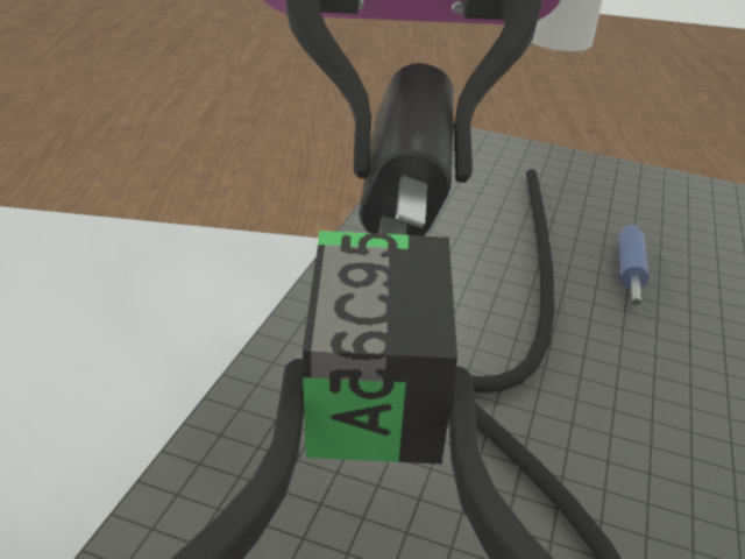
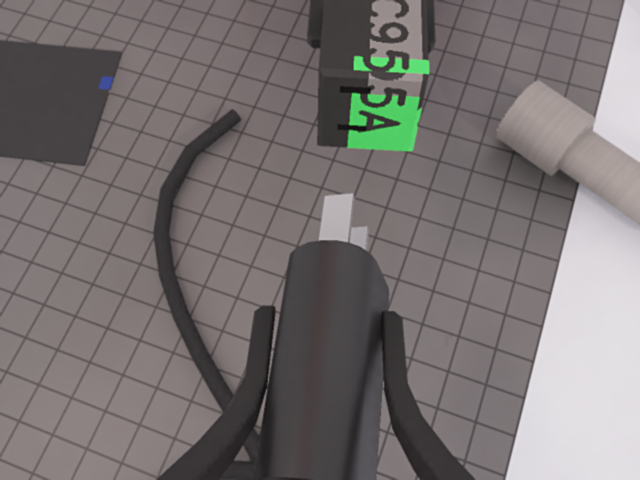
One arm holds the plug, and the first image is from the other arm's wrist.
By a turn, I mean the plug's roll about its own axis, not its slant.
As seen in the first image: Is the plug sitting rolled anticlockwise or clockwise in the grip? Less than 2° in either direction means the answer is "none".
Clockwise
